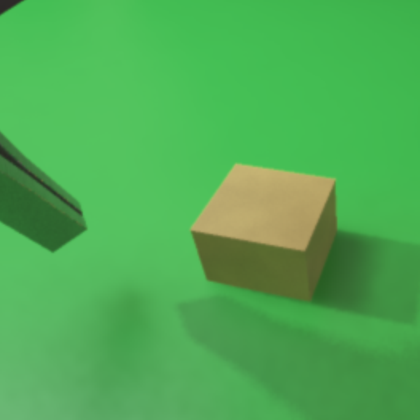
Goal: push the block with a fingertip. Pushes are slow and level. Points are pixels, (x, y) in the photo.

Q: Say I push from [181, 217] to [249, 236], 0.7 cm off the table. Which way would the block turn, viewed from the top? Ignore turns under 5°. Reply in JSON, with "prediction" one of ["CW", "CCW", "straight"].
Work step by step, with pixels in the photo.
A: In the photo, it goes mostly right.
The center of mass is at [271, 229]. Projected to the push's height, it's at [273, 242].
The push's line passes through the center of mass.
Pushing right, through the center of mass, slides it with almost no turn.
Answer: {"prediction": "straight"}
